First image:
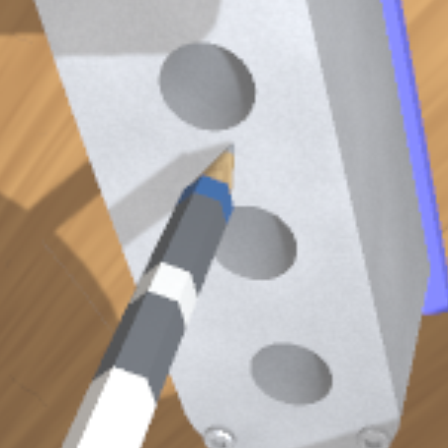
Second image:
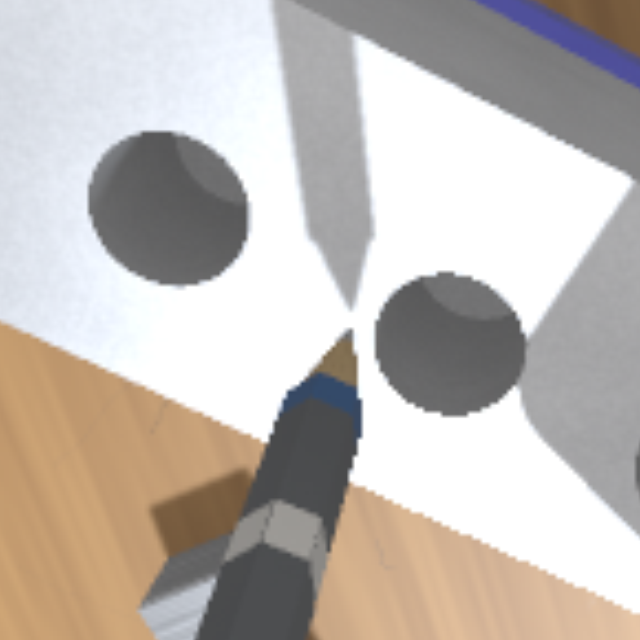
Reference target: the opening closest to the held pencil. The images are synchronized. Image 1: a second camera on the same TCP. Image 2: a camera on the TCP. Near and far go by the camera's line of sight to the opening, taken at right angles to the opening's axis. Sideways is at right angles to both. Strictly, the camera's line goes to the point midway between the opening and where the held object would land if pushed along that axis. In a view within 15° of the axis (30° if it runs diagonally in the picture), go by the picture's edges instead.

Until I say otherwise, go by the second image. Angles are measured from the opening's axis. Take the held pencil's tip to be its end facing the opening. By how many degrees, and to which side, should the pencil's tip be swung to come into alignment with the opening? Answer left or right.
4 degrees, right

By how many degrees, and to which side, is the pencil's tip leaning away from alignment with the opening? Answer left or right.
4 degrees, left

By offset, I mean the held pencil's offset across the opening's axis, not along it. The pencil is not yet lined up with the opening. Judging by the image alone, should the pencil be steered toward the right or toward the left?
Toward the right

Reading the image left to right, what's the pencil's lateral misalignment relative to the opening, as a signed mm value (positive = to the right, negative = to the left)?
-9.3 mm

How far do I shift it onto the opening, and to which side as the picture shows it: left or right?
9.3 mm to the right

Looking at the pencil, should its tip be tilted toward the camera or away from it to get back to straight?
away

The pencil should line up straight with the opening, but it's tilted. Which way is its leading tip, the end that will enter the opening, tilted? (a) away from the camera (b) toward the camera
b

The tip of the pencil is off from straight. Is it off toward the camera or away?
toward
